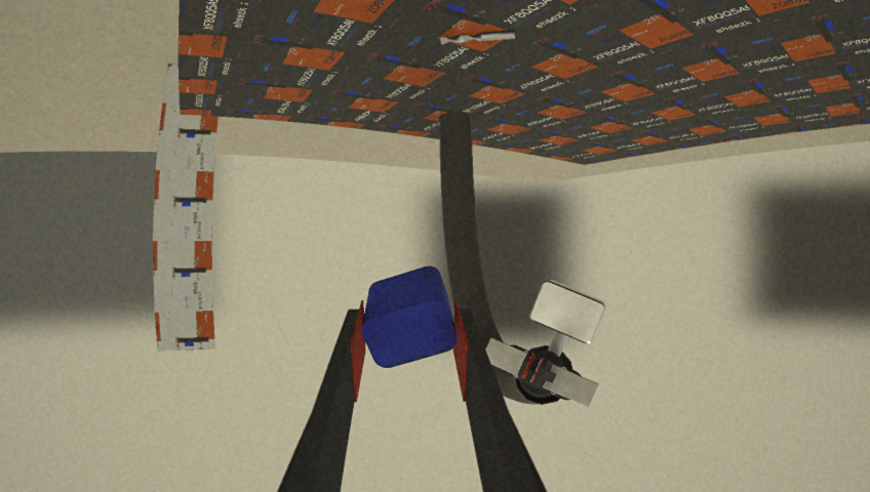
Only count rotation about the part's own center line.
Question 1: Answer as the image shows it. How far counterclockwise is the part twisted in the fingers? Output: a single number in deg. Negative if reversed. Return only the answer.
18
